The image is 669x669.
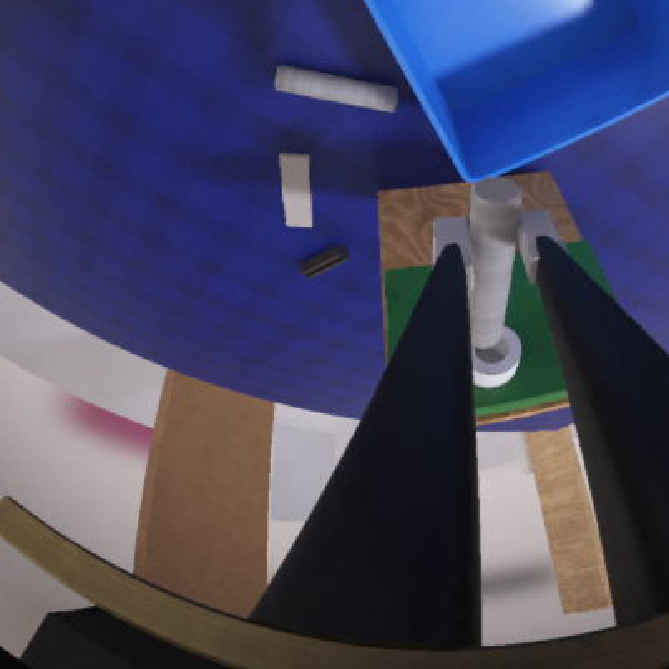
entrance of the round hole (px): (491, 348)
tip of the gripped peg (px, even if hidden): (482, 334)
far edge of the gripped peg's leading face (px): (484, 322)
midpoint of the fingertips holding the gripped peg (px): (491, 225)
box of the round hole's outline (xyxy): [474, 334, 508, 363]
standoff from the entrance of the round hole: 2.46 cm
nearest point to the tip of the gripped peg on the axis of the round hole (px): (497, 320)
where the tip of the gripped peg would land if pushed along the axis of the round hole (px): (478, 361)
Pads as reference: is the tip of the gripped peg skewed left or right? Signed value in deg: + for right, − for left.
-4
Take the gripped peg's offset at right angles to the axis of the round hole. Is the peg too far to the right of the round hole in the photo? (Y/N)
N
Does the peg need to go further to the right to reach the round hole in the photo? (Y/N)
Y
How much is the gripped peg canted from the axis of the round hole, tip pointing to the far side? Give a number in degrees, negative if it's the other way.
-8
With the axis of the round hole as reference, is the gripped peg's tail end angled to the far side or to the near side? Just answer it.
far side
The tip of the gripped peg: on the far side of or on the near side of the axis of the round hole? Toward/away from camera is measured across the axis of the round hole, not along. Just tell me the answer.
near side
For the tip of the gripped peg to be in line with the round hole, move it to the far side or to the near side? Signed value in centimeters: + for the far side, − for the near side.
0.64
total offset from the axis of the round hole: 0.77 cm
